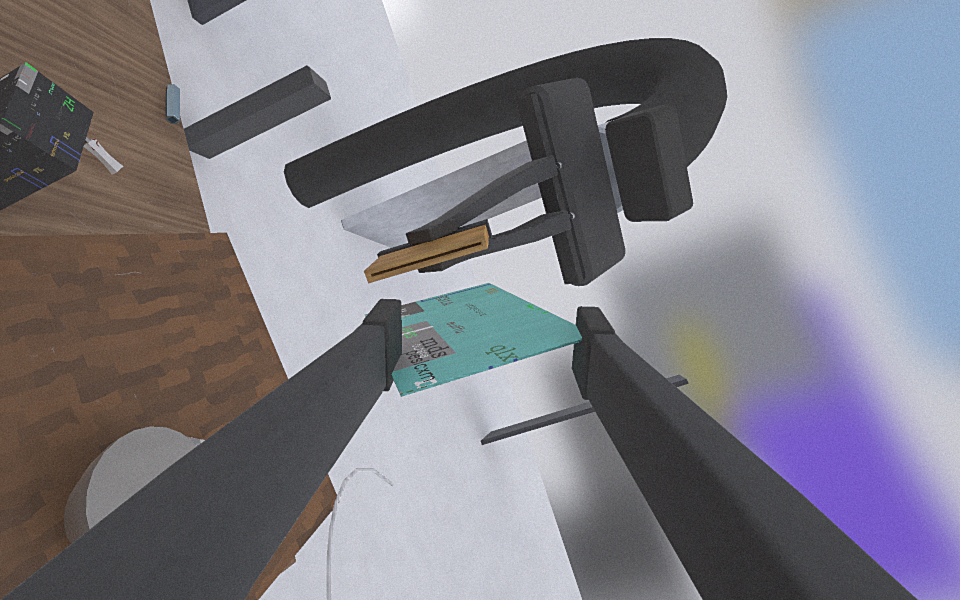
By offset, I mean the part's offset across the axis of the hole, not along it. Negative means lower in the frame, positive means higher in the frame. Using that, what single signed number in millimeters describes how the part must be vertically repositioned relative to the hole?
+10.4 mm
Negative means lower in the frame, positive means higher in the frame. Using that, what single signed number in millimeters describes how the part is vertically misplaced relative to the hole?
-10.4 mm
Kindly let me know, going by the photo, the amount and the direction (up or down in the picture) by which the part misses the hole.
Down, 10.4 mm
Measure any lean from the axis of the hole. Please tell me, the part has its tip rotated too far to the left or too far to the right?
Too far to the left.
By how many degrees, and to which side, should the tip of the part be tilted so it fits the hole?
20° to the right
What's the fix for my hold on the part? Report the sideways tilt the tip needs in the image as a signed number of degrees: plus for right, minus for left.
20°
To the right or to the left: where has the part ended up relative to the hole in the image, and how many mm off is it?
To the right, 5.3 mm
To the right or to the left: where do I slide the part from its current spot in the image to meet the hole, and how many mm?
To the left, 5.3 mm
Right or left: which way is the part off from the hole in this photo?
It's off to the right.
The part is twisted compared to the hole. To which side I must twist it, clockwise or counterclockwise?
Counterclockwise
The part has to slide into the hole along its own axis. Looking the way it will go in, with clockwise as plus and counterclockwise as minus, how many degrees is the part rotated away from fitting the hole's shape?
+7°
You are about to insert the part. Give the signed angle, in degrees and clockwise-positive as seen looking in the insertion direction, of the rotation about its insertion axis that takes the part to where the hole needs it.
-7°
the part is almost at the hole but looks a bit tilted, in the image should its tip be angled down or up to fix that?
its tip should be angled up.
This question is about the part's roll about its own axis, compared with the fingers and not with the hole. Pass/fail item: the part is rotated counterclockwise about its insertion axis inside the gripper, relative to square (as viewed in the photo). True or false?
True
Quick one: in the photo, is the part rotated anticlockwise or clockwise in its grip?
It's rotated anticlockwise in its grip.
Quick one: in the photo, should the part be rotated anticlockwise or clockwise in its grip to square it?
It should be rotated clockwise in its grip.
